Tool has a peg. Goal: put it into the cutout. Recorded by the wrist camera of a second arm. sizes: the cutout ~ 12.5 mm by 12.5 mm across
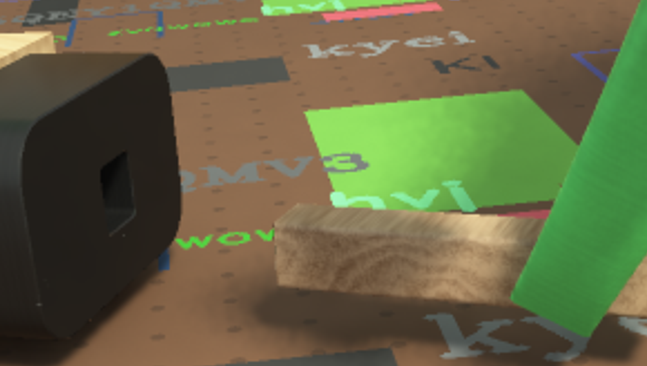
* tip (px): (287, 244)
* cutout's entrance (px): (118, 192)
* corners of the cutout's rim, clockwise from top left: (100, 170), (127, 150), (136, 213), (109, 235)
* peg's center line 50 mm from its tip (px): (563, 265)
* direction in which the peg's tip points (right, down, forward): [-0.91, -0.13, 0.39]
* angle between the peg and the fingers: 65°
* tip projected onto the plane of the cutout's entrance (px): (116, 238)
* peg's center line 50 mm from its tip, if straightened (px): (568, 256)

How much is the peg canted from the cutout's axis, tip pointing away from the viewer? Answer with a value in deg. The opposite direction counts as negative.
4

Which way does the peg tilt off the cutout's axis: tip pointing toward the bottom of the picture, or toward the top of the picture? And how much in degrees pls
up, 2°
